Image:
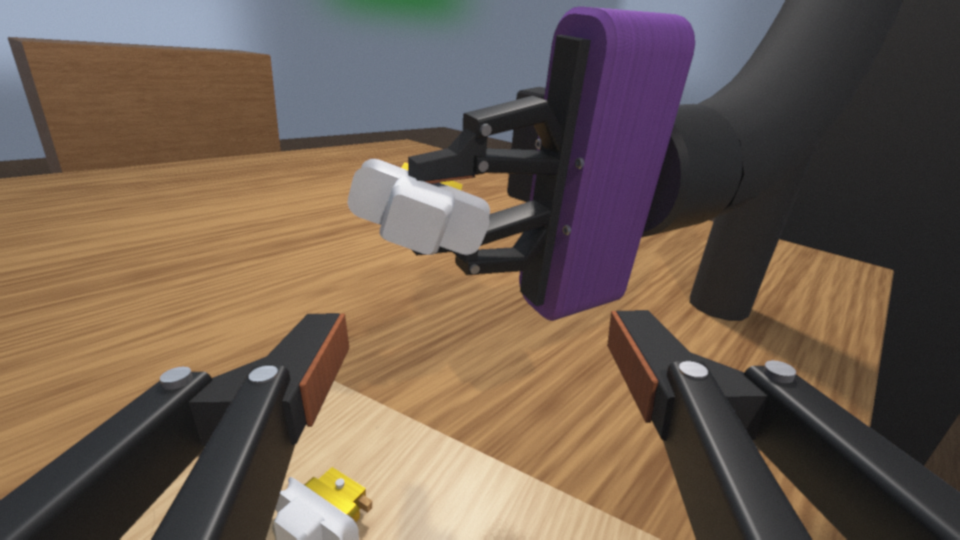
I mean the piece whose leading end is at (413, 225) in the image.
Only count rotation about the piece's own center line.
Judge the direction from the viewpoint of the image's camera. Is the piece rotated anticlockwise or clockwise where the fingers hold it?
clockwise
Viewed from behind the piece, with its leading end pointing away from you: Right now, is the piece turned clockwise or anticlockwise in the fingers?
anticlockwise
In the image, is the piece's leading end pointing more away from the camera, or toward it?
toward
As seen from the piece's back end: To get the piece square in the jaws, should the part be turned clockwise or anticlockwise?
clockwise
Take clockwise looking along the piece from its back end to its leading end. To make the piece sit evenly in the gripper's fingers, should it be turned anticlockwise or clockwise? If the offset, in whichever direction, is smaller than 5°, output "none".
clockwise
